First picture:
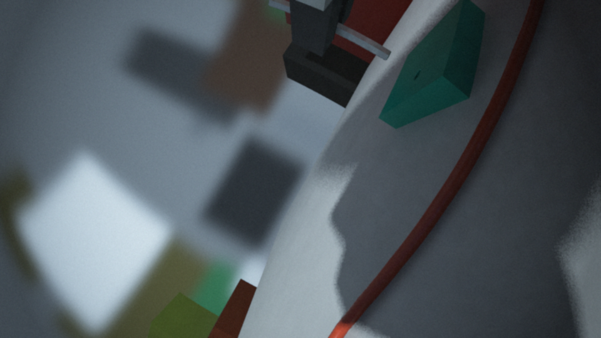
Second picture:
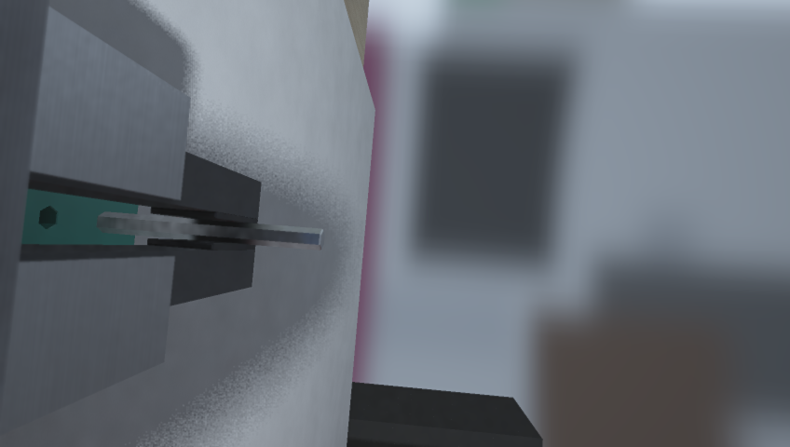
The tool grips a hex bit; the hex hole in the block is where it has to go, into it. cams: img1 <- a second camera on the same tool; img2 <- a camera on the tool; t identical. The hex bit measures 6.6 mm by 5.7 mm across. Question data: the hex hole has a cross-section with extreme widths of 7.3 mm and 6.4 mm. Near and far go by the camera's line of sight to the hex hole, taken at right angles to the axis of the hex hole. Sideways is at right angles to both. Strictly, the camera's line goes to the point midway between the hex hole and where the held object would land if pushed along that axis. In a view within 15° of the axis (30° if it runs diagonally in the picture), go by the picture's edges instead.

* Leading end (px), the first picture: [388, 56]
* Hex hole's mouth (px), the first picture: [417, 74]
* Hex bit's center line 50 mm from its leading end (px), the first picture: [302, 12]
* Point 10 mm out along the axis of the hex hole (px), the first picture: [401, 64]
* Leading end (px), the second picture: [102, 222]
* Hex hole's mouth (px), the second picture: [48, 217]
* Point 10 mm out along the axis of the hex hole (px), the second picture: [79, 220]
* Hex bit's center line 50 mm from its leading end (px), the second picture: [259, 234]
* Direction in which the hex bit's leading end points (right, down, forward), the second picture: [-1.00, -0.08, 0.06]
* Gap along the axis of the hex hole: 18 mm
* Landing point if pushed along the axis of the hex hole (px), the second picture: [48, 217]
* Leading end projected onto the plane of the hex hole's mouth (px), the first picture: [417, 74]
